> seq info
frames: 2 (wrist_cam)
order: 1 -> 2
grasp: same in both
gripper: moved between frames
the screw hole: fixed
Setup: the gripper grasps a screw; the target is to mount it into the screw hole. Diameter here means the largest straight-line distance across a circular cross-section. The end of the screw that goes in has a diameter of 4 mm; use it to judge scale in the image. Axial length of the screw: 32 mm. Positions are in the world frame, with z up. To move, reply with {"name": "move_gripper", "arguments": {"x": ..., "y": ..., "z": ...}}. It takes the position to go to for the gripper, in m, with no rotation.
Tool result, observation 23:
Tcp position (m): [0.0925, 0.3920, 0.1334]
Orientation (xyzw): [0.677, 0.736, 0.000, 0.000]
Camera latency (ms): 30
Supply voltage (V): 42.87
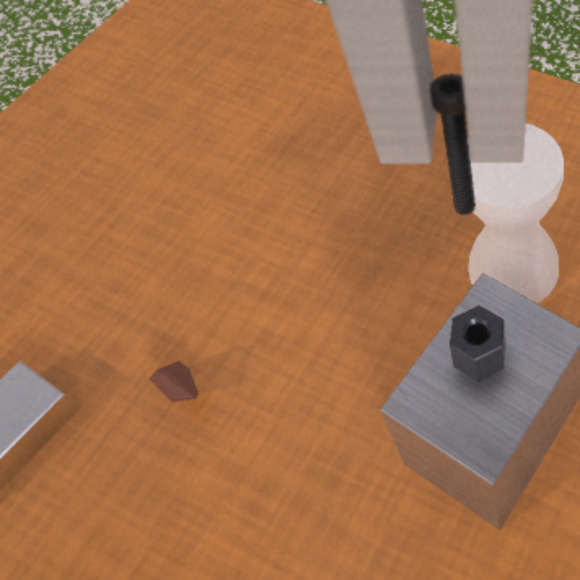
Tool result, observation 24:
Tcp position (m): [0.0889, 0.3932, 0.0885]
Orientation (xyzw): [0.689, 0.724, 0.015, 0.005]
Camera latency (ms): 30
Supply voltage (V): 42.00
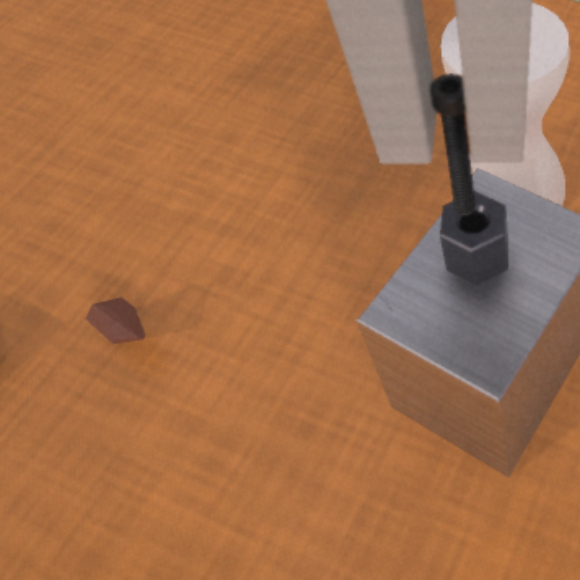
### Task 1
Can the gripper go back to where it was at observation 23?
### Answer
{"name": "move_gripper", "arguments": {"x": 0.0925, "y": 0.3920, "z": 0.1334}}
